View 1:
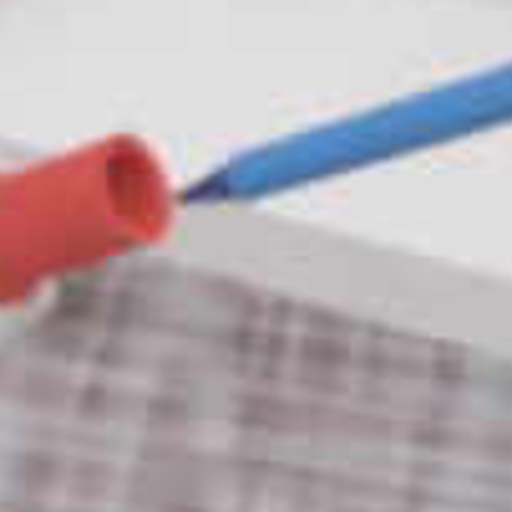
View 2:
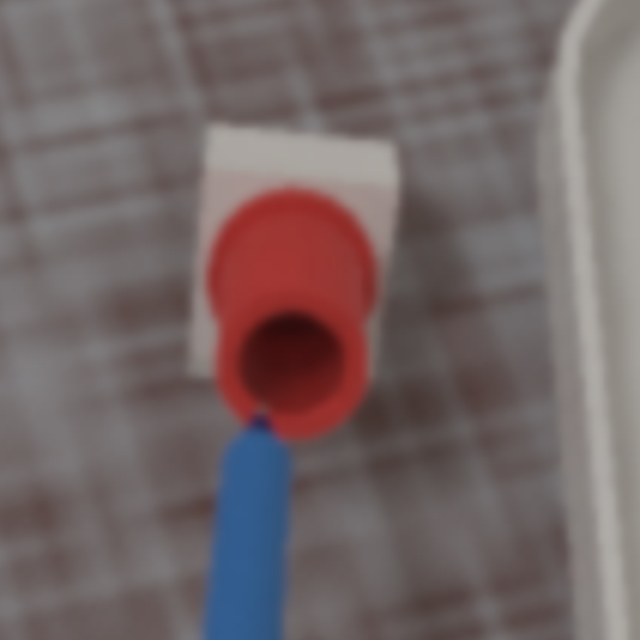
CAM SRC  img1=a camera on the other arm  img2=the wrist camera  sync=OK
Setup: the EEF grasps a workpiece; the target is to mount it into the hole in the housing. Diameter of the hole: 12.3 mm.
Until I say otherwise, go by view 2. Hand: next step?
Shift the workpiece 3.4 mm right and 2.6 mm towards the camera. Then slide it straight in.
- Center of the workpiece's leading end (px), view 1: x=163, y=202
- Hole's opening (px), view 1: x=135, y=188
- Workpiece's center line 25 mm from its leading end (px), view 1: x=307, y=157
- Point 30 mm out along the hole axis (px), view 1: x=304, y=127
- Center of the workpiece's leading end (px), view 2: x=261, y=408
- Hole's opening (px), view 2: x=291, y=366
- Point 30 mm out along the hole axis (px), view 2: x=291, y=480
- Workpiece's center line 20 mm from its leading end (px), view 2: x=254, y=489
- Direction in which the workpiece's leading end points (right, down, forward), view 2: [0.04, -0.59, 0.81]
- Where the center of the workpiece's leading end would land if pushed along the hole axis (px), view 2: x=262, y=388
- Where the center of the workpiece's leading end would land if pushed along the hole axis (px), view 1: x=133, y=213
